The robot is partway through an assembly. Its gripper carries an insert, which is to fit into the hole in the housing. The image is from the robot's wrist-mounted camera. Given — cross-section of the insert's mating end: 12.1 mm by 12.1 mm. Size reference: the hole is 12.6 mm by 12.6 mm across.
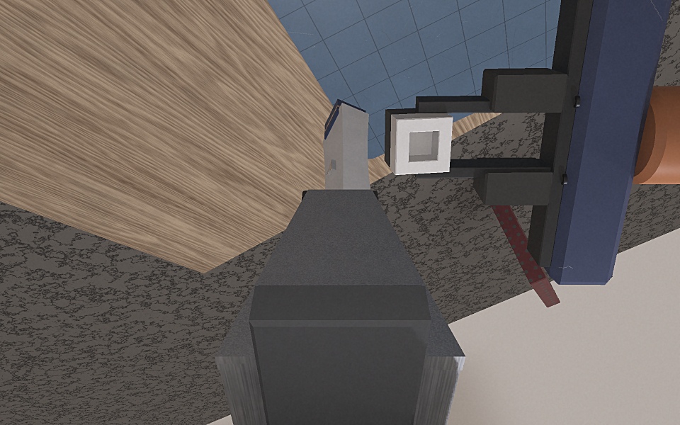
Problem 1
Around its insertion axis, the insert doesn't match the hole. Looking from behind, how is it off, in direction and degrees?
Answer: Clockwise by 25°
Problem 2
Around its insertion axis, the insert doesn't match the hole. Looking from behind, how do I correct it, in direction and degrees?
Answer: Counter-clockwise by 25°
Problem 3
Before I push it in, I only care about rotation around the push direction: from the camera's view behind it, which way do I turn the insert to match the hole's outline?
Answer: Counterclockwise
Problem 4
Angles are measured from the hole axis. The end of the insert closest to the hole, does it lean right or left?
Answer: It leans right.
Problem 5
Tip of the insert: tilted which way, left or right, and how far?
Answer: 7° to the right
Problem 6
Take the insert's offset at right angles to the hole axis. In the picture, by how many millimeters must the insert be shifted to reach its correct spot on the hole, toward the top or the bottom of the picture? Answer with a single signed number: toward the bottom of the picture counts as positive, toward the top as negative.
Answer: +14.3 mm
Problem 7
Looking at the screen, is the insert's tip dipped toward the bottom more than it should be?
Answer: No
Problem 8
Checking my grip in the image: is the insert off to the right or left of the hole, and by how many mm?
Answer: Left, 34.3 mm
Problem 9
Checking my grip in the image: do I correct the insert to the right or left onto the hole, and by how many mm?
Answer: Right, 34.3 mm
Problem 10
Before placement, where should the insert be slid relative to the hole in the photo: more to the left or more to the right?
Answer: It should be slid more to the right.
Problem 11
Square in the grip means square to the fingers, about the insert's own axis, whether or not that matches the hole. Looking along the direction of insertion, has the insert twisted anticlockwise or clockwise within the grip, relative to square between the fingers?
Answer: clockwise
